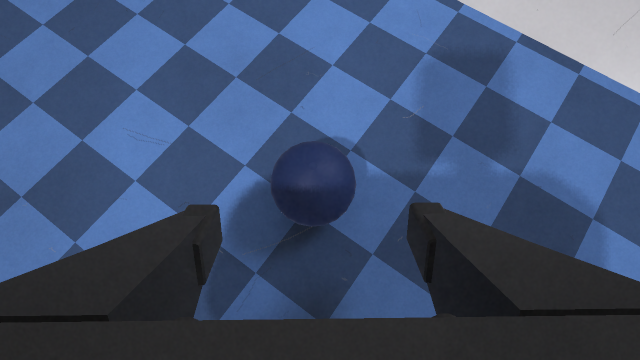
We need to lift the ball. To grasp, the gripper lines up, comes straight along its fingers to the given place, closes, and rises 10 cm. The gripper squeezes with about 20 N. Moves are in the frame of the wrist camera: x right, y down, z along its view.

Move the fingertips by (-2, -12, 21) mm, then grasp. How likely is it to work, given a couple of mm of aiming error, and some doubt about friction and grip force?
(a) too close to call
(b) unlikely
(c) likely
a

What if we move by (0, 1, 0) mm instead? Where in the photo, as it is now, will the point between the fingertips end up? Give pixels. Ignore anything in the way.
(314, 224)

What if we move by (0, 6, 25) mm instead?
(315, 231)

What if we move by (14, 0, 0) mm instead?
(362, 222)
